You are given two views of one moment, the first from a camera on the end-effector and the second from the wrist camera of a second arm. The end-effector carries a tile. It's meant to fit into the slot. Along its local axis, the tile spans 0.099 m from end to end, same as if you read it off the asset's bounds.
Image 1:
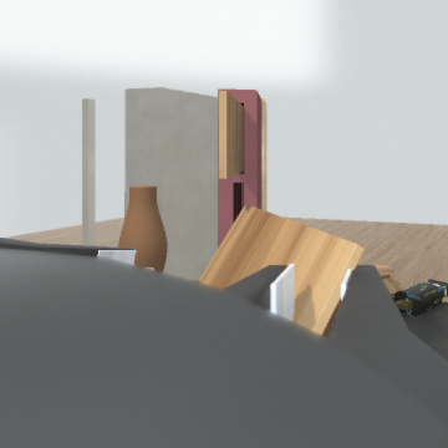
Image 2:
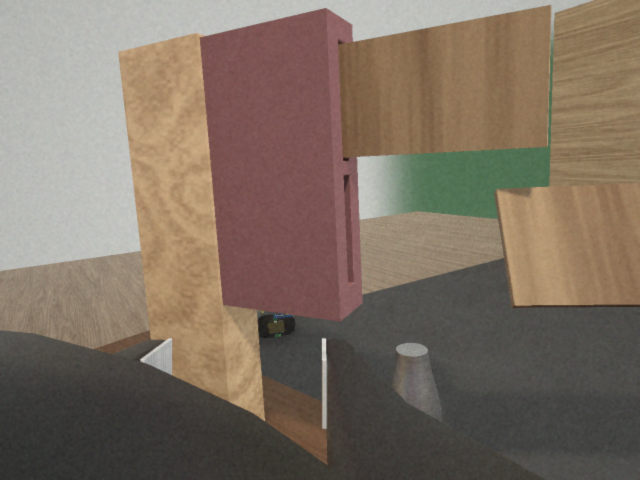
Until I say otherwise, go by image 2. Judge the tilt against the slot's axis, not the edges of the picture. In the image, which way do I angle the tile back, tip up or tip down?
Tip up
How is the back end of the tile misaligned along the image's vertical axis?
Tilted up
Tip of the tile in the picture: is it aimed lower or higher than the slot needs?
lower
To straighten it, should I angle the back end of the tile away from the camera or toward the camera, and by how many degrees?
Toward the camera, 20 degrees
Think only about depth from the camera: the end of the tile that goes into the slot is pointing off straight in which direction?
Toward the camera
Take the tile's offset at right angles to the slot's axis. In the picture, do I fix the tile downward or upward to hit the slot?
Fix it upward in the picture.
